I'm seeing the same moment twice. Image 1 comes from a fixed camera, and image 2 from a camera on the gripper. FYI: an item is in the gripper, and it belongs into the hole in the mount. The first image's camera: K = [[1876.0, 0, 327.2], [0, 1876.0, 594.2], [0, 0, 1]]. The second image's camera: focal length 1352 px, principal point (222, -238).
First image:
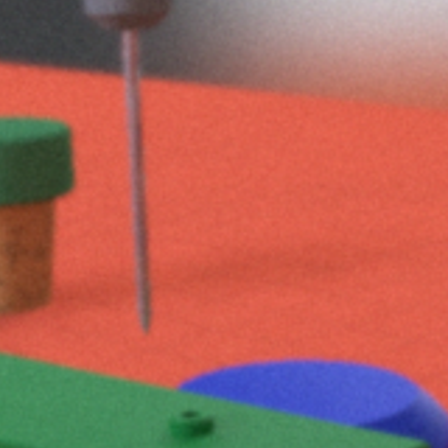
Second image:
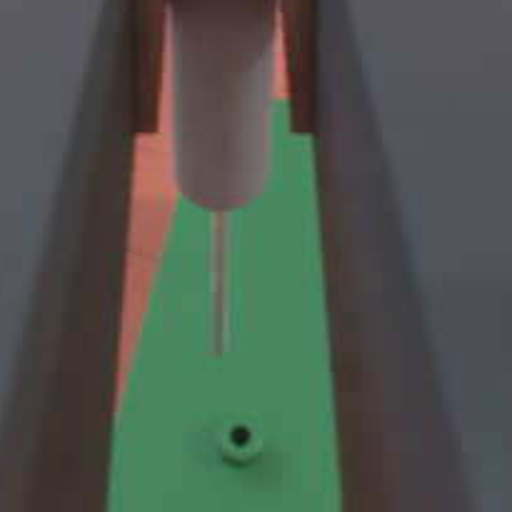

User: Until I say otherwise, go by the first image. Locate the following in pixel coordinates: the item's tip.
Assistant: (146, 336)
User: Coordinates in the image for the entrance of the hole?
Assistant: (191, 414)
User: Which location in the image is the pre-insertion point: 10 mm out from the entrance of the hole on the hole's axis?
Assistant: (187, 340)
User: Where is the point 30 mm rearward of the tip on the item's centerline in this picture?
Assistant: (133, 98)
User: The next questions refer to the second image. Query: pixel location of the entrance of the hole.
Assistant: (240, 435)
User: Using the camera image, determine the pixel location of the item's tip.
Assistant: (219, 358)
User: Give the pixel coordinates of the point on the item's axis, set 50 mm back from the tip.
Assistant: (221, 113)
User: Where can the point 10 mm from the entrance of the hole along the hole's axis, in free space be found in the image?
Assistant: (240, 397)
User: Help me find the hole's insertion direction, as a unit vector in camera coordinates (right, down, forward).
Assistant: [0.00, 0.78, 0.62]
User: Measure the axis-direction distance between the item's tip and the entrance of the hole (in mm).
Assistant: 11 mm
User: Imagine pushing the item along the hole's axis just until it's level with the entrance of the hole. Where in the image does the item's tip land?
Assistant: (219, 401)
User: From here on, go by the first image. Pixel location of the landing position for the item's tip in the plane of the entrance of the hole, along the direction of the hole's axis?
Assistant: (151, 416)
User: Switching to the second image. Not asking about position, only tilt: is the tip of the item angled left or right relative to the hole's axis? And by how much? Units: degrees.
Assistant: 0°
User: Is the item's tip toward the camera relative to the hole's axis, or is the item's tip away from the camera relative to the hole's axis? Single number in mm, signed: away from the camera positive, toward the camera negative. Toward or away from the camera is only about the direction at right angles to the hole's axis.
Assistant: 4
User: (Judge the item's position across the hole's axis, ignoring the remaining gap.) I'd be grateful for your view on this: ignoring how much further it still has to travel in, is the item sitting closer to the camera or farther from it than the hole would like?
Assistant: farther
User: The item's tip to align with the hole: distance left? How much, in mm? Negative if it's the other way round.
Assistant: -3
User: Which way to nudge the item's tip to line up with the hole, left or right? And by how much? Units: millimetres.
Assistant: Right, 3 mm
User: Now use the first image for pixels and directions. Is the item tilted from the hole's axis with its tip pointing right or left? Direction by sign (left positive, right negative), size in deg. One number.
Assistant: 0
